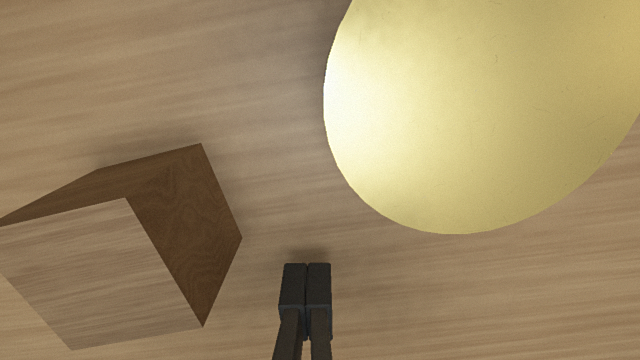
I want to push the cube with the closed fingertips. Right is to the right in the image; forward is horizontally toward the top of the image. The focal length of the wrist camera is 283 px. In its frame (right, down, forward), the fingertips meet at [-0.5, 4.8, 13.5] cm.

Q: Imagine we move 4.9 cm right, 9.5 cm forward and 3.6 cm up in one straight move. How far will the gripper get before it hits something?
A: About 4.5 cm
